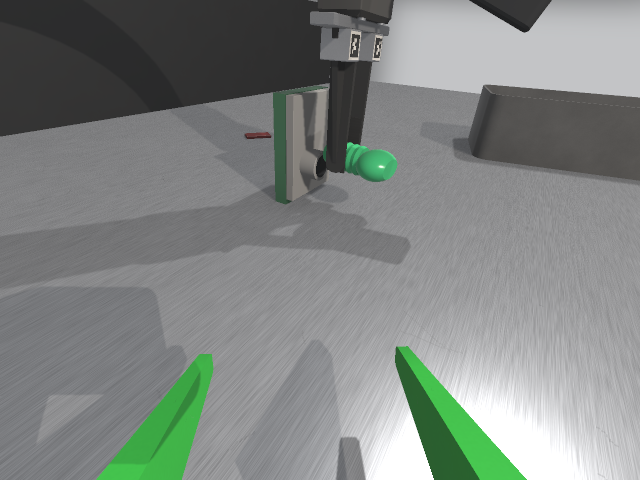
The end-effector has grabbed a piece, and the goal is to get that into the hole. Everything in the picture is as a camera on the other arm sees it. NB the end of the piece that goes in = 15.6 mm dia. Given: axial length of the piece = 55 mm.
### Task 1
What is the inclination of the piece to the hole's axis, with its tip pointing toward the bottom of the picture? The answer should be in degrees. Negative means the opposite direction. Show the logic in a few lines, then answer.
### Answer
Tip at (328, 151)
50 mm back along its center line: (383, 167)
If it were straight, that would be at (386, 165)
The difference has a component of 3.0 px toward the bottom of the picture
At about 1.41 px/mm, that's 3.0 / 1.41 = 2.1 mm
Its tail end leans asin(2.1 / 50) = 2° that way, so its tip points toward the top of the picture
So: -2
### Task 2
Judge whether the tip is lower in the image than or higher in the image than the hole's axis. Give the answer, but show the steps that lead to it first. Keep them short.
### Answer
Tip at (328, 151), hole at (321, 166)
Gap along the axis ≈ 3.1 mm
Pushed straight in, it lands at (325, 151)
Its miss has a component of 15.4 px toward the top of the picture
Scale that way ≈ 1.27 px/mm
Offset = 15.4 / 1.27 = 12.1 mm
So: higher
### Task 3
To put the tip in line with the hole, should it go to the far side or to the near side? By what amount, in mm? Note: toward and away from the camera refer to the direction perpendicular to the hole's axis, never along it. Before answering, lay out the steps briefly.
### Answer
Tip at (328, 151), hole at (321, 166)
Gap along the axis ≈ 3.1 mm
Pushed straight in, it lands at (325, 151)
Its miss has a component of 0.2 px to the near side
Scale that way ≈ 0.59 px/mm
Offset = 0.2 / 0.59 = 0.3 mm
So: far side, 0.3 mm
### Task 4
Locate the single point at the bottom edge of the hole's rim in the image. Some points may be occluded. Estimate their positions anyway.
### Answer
(319, 176)
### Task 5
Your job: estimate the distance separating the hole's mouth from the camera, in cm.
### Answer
27.5 cm
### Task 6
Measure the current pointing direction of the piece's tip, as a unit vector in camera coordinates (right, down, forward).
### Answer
[-0.79, -0.36, 0.49]
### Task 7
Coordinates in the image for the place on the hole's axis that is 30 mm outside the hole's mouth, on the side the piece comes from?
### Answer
(354, 174)
